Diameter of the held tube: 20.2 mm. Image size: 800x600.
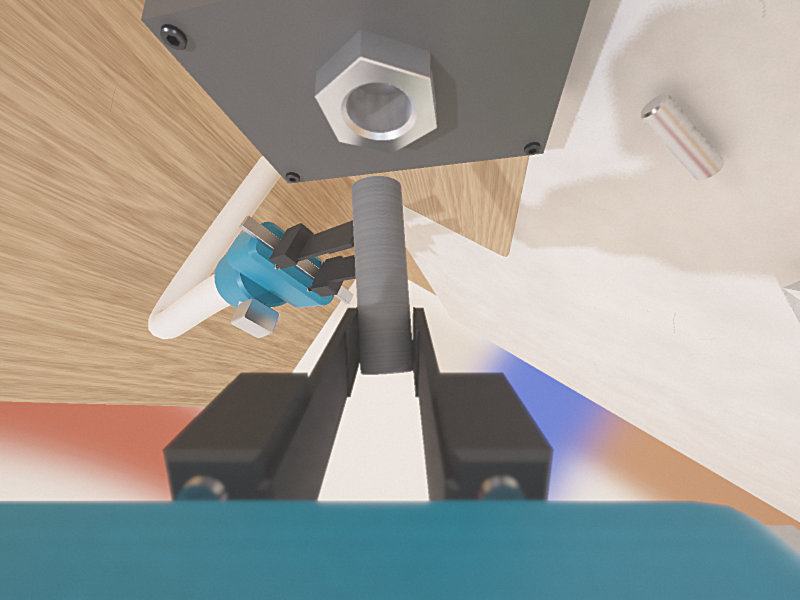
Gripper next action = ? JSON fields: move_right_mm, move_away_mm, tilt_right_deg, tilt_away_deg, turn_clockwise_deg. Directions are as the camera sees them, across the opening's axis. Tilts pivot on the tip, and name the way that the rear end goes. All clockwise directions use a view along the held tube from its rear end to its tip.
{"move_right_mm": 0.5, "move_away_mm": -29.6, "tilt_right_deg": -4, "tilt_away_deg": -5, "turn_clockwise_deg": 0}

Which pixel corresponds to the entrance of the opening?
x=379, y=114

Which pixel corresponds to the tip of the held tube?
x=376, y=188

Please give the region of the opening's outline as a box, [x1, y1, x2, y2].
[345, 87, 411, 136]

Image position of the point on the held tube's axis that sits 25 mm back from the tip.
x=380, y=247

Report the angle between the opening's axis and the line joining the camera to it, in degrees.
48 deg

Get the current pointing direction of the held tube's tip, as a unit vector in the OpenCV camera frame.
[-0.07, -0.99, 0.15]

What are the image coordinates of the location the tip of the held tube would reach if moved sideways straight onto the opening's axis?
x=378, y=138

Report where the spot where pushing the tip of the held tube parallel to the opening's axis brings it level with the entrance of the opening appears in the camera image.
x=376, y=168
